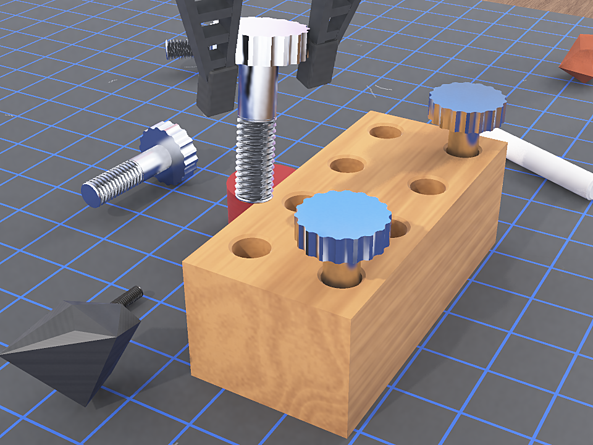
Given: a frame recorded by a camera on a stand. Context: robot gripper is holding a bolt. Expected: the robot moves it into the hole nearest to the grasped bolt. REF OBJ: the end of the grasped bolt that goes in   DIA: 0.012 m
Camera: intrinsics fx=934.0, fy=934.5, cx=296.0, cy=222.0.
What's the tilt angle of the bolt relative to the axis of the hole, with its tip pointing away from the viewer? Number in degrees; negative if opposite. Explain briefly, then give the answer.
If it were straight, the bolt would be seen about 60° from end-on
It's seen about 69° from end-on
Its tail end leans 69 - 60 = 9° away from the viewer, so its tip points toward the viewer
So: -9

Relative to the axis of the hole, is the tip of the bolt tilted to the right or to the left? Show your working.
Tip at (253, 197)
50 mm back along its center line: (259, 36)
If it were straight, that would be at (249, 42)
The difference has a component of 11.1 px to the right
At about 3.5 px/mm, that's 11.1 / 3.5 = 3.2 mm
Its tail end leans asin(3.2 / 50) = 4° that way, so its tip points to the left
So: left

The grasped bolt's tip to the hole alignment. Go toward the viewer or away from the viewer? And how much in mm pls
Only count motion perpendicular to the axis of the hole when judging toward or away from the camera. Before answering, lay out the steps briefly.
Tip at (253, 197), hole at (251, 245)
Gap along the axis ≈ 19.4 mm
Pushed straight in, it lands at (255, 249)
Its miss has a component of 4.3 px toward the viewer
Scale that way ≈ 1.68 px/mm
Offset = 4.3 / 1.68 = 2.6 mm
So: away, 2.6 mm
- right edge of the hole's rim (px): (271, 244)
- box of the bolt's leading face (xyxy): [235, 190, 272, 204]
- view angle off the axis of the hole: 58°
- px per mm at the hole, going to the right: 3.1
